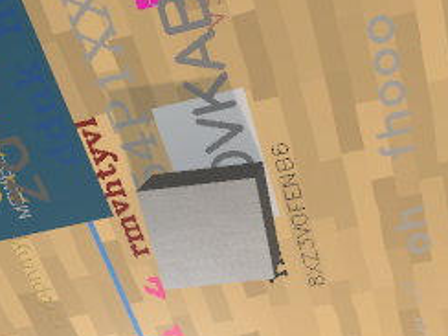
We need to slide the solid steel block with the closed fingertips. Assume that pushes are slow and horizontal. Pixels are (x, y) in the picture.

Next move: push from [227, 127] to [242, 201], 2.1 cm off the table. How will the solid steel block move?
It slides, and turns clockwise by about 20° (seen from above).
